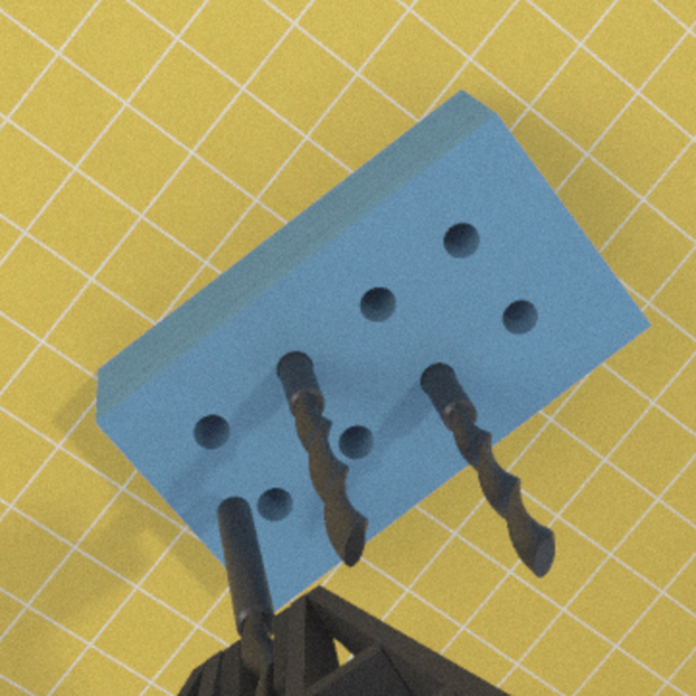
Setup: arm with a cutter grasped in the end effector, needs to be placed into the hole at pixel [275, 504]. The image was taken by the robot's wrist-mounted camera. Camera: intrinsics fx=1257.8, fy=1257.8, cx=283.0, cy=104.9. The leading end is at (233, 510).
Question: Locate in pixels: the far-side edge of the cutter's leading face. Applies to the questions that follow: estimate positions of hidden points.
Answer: (236, 526)
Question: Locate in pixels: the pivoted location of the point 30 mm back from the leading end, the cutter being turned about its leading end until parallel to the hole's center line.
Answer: (262, 682)
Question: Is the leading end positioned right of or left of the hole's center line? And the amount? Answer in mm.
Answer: left, 4.8 mm
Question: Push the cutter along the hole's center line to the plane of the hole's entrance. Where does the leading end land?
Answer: (229, 484)
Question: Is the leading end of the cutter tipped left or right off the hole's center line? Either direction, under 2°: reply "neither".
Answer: neither
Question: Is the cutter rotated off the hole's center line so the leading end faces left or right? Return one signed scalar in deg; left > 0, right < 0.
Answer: 1
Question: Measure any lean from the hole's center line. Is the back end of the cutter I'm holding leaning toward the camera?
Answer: Yes.
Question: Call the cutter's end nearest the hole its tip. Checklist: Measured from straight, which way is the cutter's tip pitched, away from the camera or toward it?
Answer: The tip is pitched 2° away from the camera.
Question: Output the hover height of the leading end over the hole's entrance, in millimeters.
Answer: 6.1 mm
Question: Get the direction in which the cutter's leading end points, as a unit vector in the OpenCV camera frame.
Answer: [-0.13, -0.16, 0.98]
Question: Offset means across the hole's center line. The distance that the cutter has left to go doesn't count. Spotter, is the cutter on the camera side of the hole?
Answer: Yes
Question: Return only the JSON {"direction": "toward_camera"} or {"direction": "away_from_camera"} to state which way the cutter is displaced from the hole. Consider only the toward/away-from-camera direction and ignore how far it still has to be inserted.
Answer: {"direction": "toward_camera"}
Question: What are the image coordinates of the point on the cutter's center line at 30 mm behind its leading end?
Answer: (266, 671)
